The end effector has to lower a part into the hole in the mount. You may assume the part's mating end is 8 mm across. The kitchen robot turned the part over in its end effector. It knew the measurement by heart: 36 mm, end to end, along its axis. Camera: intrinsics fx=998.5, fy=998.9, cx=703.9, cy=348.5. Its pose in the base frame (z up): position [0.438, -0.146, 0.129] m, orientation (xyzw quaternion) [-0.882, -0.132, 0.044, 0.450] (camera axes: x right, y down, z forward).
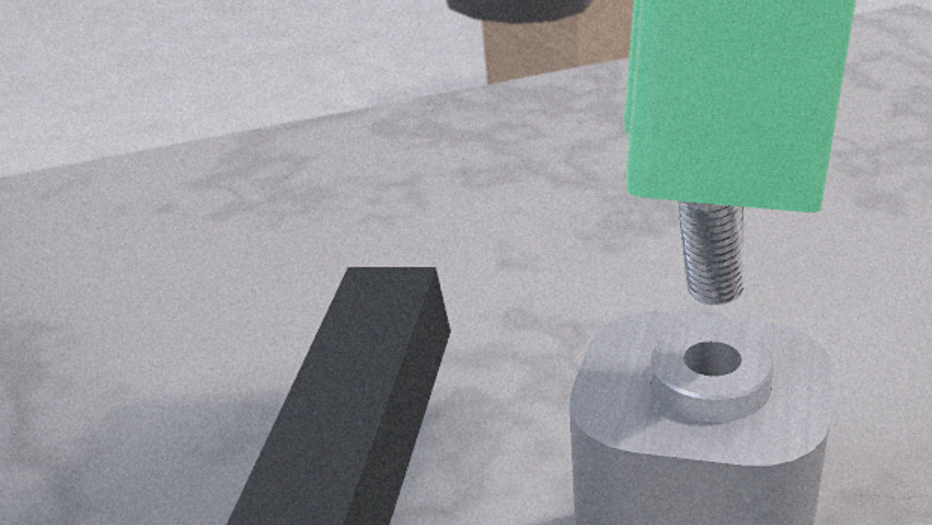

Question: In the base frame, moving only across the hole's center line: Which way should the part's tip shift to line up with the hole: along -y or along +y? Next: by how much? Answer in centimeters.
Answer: 0.00 cm
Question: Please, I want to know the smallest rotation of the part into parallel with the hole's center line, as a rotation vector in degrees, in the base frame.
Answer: [-17, 1, 0]
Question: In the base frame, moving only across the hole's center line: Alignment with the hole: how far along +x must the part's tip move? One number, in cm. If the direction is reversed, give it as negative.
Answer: 0.00
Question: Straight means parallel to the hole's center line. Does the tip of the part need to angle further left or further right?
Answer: Further left
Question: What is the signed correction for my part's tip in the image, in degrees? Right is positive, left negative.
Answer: -5.0°
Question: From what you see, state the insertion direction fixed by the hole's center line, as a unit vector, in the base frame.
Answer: [0.00, 0.00, -1.00]
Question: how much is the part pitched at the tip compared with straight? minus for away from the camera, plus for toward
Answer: -16.6°
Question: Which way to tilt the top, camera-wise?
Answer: Away from the camera.
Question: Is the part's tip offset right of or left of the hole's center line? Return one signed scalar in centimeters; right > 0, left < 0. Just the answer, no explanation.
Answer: 0.00
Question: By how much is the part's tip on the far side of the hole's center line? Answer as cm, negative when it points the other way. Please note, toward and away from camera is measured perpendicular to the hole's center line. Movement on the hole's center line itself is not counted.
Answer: 0.00
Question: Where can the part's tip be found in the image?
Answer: (716, 284)
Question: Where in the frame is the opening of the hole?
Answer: (712, 358)
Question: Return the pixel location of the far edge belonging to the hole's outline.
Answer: (713, 341)
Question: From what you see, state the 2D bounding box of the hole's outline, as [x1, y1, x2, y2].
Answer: [683, 341, 741, 376]
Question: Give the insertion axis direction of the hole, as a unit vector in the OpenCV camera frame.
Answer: [-0.04, 0.81, 0.59]
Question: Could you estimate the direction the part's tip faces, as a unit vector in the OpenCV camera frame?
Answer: [0.06, 0.61, 0.79]
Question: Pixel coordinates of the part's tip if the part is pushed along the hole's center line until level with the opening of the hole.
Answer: (712, 358)
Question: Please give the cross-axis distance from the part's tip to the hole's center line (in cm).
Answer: 0.00
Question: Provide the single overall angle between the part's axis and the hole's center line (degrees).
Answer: 17.3
